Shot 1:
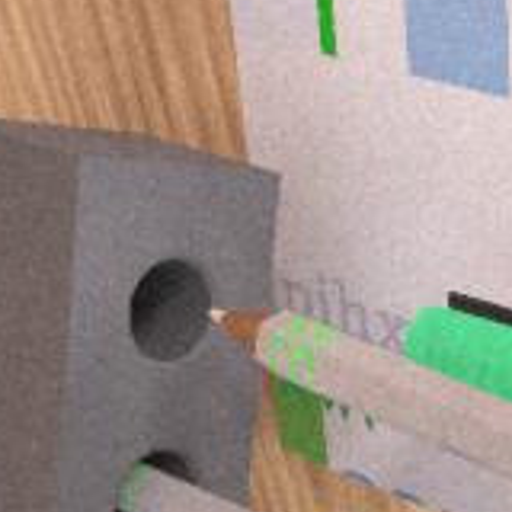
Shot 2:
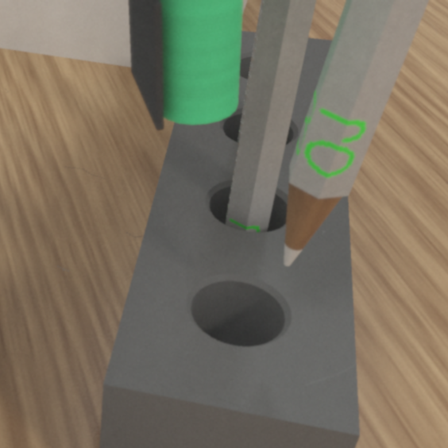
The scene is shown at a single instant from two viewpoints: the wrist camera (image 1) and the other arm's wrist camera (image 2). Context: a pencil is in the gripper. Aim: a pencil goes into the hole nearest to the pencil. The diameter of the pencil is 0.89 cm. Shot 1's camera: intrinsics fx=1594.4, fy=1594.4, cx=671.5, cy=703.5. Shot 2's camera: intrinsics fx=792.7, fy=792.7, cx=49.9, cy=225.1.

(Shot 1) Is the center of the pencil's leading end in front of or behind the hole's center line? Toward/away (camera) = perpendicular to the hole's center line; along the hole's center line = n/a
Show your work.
Shot 1: leading end at (211, 312), hole at (174, 312)
Shot 2: leading end at (286, 264), hole at (238, 308)
Let g be the gap along the axis, d the offset away from shot 1's camera, and s the offset downward in shot 1
s ≈ -1.7 mm
In shot 1 it looks 4.5 mm out along the axis: 0.67 g + 0.74 d = 4.5
In shot 2 it looks 5.4 mm across the axis (right is positive): -0.98 d + 0.22 s = 5.4
Solving: g = 13.2 mm, d = -5.9 mm
Answer: In front
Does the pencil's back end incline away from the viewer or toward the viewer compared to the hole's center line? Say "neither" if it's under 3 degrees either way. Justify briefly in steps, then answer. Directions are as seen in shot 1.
If it were straight, the pencil would be seen about 43° from end-on
It's seen about 38° from end-on
Its back end leans 43 - 38 = 5° toward the viewer, so its leading end points away from the viewer
Answer: Toward
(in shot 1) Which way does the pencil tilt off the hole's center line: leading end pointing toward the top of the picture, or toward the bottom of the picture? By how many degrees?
Up, 2 degrees
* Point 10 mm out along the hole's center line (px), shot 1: (222, 329)
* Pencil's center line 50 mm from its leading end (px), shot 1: (462, 420)
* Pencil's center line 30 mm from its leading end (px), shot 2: (356, 79)
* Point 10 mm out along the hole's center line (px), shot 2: (247, 261)
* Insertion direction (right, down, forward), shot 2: [0.00, 0.78, 0.62]
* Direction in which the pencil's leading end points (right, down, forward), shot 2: [-0.09, 0.77, 0.63]
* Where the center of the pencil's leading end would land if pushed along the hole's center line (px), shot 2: (271, 329)
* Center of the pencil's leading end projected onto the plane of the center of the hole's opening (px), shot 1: (147, 289)
